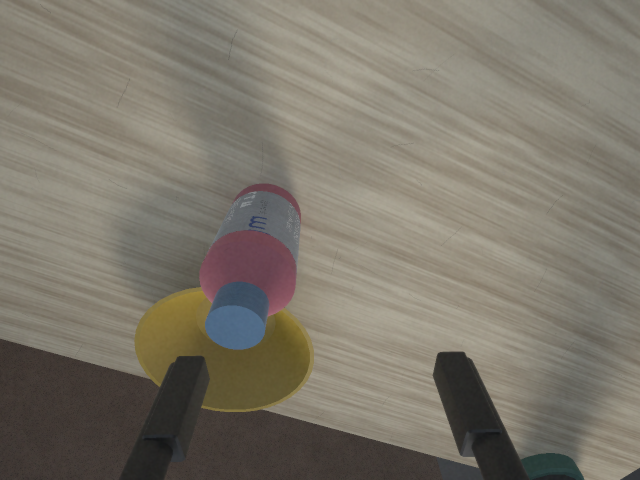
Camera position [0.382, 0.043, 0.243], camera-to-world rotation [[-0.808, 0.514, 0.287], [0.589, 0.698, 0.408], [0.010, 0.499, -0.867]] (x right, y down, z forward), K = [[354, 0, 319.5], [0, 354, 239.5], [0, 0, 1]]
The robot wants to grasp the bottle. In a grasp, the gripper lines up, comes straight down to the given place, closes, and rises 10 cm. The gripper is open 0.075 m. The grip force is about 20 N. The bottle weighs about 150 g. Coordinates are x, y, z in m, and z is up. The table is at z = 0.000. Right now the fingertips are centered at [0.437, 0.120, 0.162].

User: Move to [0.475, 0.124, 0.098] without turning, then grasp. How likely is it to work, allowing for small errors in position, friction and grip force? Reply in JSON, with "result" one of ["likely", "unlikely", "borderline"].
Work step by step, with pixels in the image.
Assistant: Open fingertips: [193, 301] and [337, 299]
Their height above the table: 0.098 m
Way in: clear.
The fingers overlap it by 0.021 m from their tips.
Width at the pads: 0.030 m
Once gripped, the pads press on it about 20° from head-on.
Weight: about 150 g
Center of mass: [256, 251], 0.001 m horizontally from the middle of where it's gripped
The pads can hold that.
Answer: {"result": "likely"}

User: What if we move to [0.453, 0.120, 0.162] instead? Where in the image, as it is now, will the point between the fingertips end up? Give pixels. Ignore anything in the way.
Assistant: [283, 384]

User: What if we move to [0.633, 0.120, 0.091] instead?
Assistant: [81, 400]

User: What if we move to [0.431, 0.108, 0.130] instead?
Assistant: [313, 275]

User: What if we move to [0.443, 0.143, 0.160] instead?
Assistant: [343, 402]

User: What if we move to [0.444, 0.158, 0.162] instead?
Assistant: [364, 428]

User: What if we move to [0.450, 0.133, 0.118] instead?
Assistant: [314, 315]

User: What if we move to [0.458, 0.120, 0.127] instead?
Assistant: [280, 320]
